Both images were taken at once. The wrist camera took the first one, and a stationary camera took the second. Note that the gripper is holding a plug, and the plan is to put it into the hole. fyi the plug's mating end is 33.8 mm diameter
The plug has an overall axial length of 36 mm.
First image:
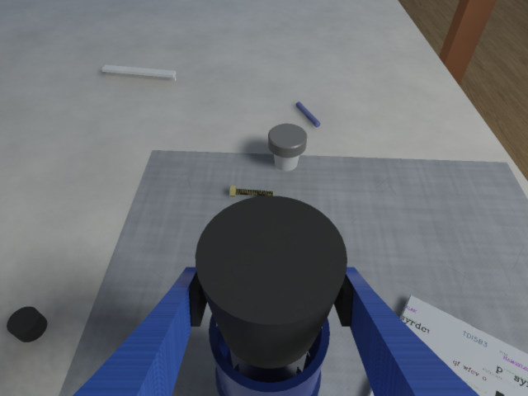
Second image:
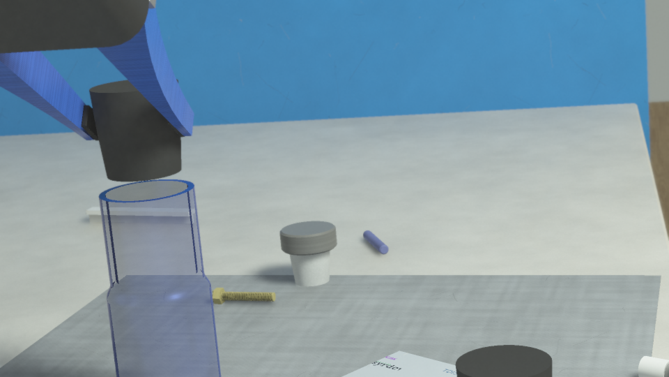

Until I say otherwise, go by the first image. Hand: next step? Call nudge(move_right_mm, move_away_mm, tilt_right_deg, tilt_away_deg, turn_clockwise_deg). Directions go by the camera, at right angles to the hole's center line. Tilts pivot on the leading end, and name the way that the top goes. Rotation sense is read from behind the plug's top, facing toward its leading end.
nudge(0.0, 0.1, 0, 0, 0)
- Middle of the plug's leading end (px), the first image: [269, 317]
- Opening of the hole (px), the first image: [269, 326]
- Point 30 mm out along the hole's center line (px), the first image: [270, 280]
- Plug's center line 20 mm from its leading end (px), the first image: [270, 285]
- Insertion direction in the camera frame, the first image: [0.00, 0.67, 0.75]
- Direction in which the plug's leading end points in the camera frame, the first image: [0.00, 0.67, 0.75]
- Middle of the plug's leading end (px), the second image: [144, 172]
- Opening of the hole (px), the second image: [146, 190]
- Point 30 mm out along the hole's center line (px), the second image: [138, 118]
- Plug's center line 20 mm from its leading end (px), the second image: [138, 124]
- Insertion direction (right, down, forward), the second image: [0.08, 0.97, 0.23]
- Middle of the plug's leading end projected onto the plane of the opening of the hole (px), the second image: [146, 190]
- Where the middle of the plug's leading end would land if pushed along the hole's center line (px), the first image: [269, 326]

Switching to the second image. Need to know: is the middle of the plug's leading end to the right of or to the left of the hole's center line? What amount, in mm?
0.1 mm left
